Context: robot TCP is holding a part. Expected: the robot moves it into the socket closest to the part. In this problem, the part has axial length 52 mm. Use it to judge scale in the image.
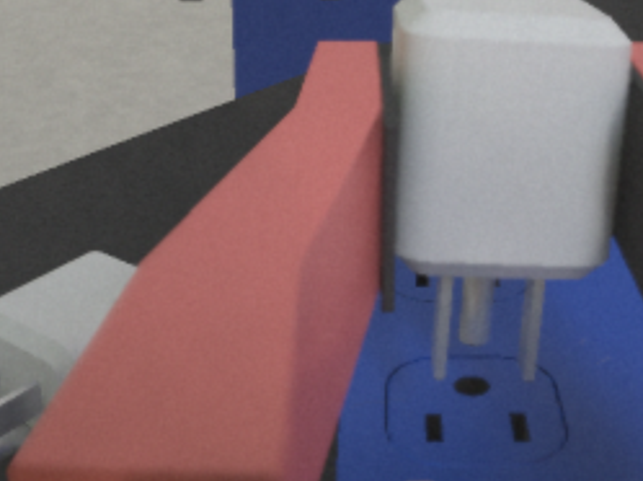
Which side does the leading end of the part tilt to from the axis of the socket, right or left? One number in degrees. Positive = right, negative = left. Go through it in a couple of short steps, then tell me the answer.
Leading end at (477, 357)
50 mm back along its center line: (506, 17)
If it were straight, that would be at (495, 27)
The difference has a component of 11.1 px right
At about 7.52 px/mm, that's 11.1 / 7.52 = 1.5 mm
Its tail end leans asin(1.5 / 50) = 2° that way, so its leading end points left
So: -2
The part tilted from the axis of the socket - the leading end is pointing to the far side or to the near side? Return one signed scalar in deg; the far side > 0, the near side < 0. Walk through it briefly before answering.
If it were straight, the part would be seen about 58° from end-on
It's seen about 66° from end-on
Its tail end leans 66 - 58 = 8° to the far side, so its leading end points to the near side
So: -8
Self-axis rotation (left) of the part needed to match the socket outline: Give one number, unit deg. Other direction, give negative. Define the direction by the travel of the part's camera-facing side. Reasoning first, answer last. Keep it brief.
Across its leading end, its midline runs from (429, 356) to (525, 358)
Matched to the socket, that would run from (429, 355) to (525, 359)
So it's rolled about 1° right
So: 1
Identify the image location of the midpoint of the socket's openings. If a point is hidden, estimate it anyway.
(474, 407)
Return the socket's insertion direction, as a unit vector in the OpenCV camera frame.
[0.00, 0.93, 0.35]
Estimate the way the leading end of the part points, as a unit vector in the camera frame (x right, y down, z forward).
[-0.05, 0.97, 0.22]
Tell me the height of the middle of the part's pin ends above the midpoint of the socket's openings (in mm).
8.9 mm
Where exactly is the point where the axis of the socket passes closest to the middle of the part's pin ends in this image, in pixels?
(477, 358)
